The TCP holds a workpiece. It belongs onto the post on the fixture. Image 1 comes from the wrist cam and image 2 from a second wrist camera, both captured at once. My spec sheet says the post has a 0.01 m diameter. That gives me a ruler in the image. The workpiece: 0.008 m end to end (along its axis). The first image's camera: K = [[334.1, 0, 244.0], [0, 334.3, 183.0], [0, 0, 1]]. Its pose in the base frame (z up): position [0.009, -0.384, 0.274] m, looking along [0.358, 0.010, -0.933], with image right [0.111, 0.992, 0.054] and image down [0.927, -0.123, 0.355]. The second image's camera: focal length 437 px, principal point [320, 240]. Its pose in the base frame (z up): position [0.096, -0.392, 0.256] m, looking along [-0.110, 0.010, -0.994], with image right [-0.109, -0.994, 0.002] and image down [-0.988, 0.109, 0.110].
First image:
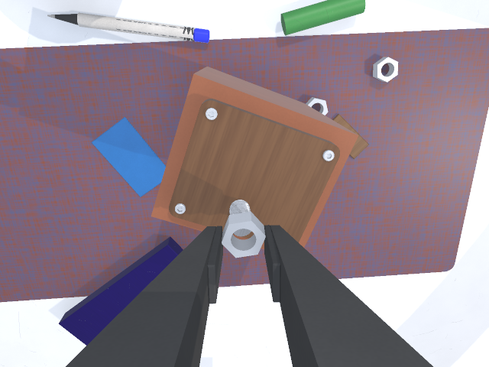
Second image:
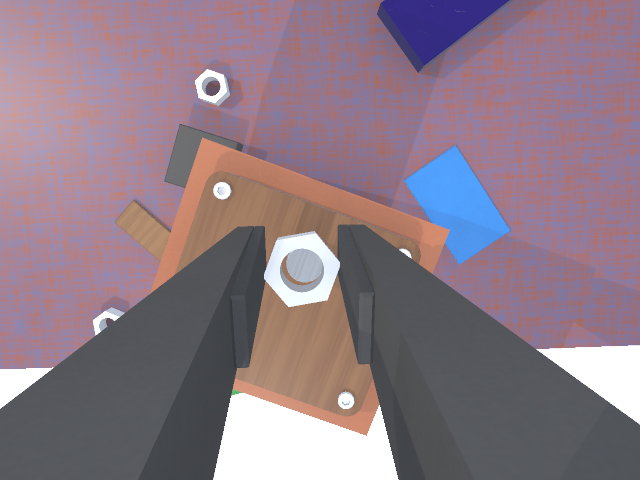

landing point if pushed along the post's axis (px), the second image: [302, 264]
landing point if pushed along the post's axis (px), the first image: [243, 227]
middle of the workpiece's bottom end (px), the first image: [243, 229]

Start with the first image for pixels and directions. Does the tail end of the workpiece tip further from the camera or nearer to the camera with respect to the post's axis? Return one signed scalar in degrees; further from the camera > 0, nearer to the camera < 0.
1.0
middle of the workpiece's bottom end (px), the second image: [302, 265]

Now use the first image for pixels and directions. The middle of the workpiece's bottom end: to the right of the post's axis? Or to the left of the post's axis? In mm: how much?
0.7 mm right
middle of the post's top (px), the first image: [241, 227]

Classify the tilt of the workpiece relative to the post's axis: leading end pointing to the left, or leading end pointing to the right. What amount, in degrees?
2.4° right
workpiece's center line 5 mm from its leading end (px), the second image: [302, 268]
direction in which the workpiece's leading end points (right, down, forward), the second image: [-0.04, -0.09, 1.00]
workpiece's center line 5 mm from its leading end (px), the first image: [243, 235]
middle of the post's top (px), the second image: [304, 264]
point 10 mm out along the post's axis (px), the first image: [242, 238]
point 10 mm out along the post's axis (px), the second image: [303, 271]
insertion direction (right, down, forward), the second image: [0.00, -0.11, 0.99]

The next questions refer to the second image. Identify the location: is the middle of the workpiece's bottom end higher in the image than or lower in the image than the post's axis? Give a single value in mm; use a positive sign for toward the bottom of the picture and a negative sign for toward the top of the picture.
-0.1
